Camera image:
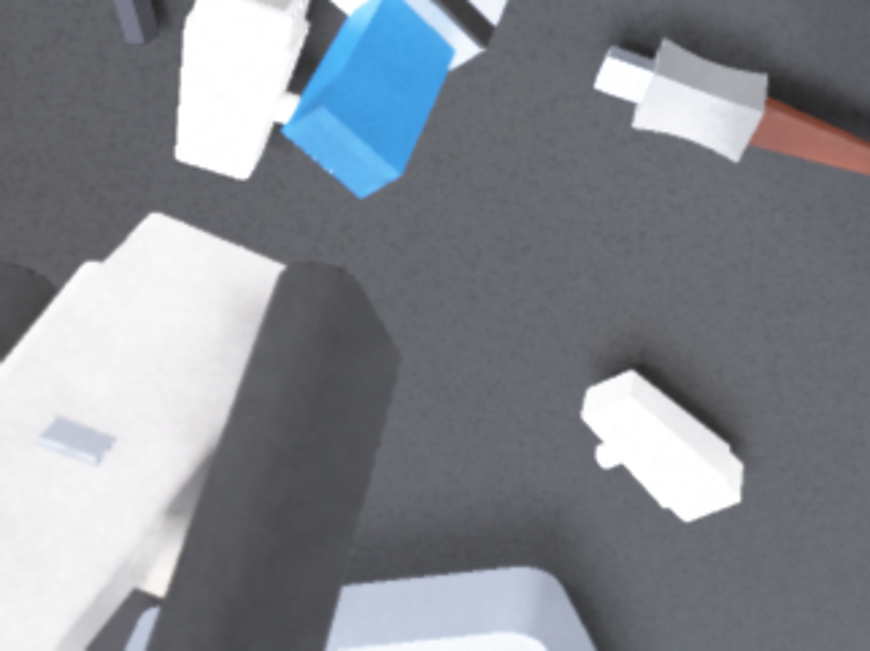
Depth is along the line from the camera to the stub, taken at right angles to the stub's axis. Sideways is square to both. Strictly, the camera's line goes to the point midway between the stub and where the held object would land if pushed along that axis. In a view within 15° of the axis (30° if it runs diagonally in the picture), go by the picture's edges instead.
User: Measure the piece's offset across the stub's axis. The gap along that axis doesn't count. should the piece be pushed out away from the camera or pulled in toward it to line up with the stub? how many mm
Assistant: pushed out away from the camera, 4.4 mm
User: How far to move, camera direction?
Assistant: 4.4 mm away from the camera.
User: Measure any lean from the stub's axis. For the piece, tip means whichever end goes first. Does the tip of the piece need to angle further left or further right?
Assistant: Further left
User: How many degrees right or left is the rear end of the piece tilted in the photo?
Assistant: 8° left.
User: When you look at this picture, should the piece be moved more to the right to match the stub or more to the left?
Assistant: right
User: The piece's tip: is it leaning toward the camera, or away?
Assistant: away
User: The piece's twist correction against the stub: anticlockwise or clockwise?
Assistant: The twist correction is clockwise.
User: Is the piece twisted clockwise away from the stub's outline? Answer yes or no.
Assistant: No
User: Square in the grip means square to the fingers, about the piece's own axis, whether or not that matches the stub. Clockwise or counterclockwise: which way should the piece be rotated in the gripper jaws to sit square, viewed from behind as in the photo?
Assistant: Counterclockwise
